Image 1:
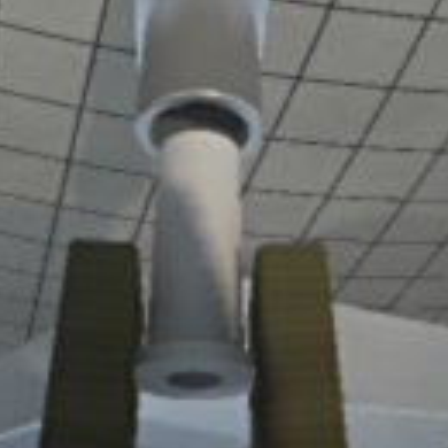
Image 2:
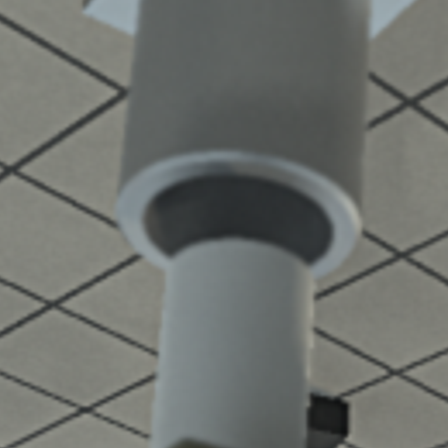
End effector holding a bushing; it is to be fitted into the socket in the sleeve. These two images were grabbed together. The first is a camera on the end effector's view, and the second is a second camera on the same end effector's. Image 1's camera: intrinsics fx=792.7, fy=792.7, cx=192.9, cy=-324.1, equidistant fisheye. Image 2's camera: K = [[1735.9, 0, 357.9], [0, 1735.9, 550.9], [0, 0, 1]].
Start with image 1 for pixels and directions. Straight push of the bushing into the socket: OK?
Yes. It's lined up and straight, so guide it straight in.

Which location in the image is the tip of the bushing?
(198, 154)

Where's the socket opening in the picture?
(198, 134)

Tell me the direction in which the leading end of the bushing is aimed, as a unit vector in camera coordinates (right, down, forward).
[0.02, -0.31, 0.95]

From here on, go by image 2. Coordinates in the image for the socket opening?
(238, 229)

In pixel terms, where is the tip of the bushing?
(240, 280)

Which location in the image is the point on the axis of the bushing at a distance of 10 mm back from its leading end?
(231, 405)

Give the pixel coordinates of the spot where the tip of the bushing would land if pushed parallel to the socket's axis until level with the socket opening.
(244, 231)

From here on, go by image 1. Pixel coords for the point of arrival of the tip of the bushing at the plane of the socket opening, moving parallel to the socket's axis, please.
(199, 131)
